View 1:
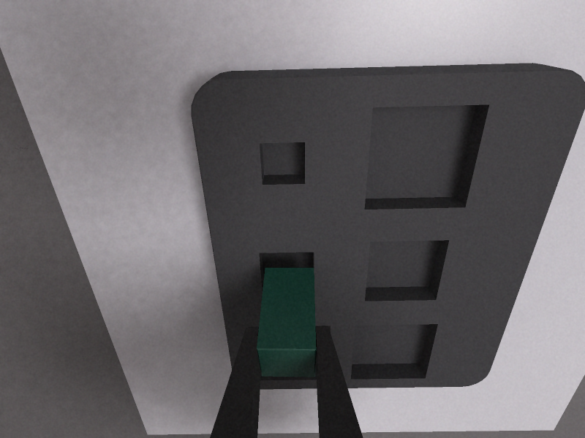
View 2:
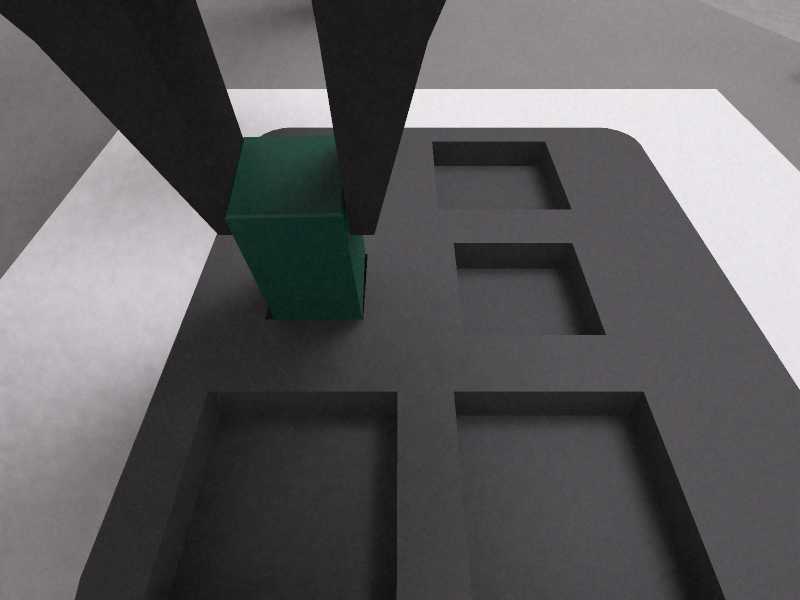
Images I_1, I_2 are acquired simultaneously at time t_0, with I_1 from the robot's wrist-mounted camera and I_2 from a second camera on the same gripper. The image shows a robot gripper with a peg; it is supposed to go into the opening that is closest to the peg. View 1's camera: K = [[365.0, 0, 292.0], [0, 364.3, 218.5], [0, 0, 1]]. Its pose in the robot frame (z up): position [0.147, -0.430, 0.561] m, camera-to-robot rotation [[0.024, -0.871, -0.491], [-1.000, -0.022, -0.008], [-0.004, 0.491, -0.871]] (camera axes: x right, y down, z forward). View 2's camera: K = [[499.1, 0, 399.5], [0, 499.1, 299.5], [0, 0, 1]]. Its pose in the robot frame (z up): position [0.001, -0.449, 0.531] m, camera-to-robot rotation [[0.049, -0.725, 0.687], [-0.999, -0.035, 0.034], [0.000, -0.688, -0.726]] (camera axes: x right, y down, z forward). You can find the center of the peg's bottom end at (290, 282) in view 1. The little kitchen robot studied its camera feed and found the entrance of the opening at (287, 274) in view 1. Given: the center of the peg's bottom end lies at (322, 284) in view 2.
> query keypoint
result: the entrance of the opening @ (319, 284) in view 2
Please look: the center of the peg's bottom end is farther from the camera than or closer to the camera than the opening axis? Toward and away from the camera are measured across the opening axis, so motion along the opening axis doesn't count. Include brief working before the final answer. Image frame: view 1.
View 1: tip at (290, 282), opening at (287, 274)
View 2: tip at (322, 284), opening at (319, 284)
Let g be the gap along the axis, d the offset away from view 1's camera, and s the offset to the right in view 1
s ≈ 1.1 mm
In view 1 it looks 2.7 mm out along the axis: 0.62 g + 0.79 d - 0.01 s = 2.7
In view 2 it looks 0.0 mm out along the axis: 0.72 g - 0.67 d - 0.18 s = 0.0
Solving: g = 2.0 mm, d = 1.9 mm
Answer: Farther
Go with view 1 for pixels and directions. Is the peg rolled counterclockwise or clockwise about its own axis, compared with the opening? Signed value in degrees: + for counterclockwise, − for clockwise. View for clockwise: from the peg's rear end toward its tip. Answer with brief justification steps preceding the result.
Across its tip, its midline runs from (267, 282) to (313, 282)
Matched to the opening, that would run from (267, 282) to (313, 282)
So it's rolled about 0°
Answer: 0
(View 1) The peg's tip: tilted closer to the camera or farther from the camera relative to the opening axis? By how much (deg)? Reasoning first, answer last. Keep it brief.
If it were straight, the peg would be seen about 39° from end-on
It's seen about 52° from end-on
Its rear end leans 52 - 39 = 13° farther from the camera, so its tip points closer to the camera
Answer: 13° closer
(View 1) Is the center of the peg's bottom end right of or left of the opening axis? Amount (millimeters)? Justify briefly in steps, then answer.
Tip at (290, 282), opening at (287, 274)
Gap along the axis ≈ 2.0 mm
Pushed straight in, it lands at (290, 278)
Its miss has a component of 3.1 px right
Scale that way ≈ 2.92 px/mm
Offset = 3.1 / 2.92 = 1.1 mm
Answer: 1.1 mm right
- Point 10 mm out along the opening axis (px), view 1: (286, 294)
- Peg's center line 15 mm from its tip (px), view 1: (288, 321)
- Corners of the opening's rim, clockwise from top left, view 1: (259, 253), (314, 252), (313, 294), (262, 295)
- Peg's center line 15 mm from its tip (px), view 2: (307, 234)
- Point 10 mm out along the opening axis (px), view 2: (313, 245)
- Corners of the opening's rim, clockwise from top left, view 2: (280, 254), (367, 254), (363, 319), (264, 319)
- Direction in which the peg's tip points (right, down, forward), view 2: [0.03, 0.52, 0.85]
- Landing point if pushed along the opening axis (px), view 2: (323, 291)
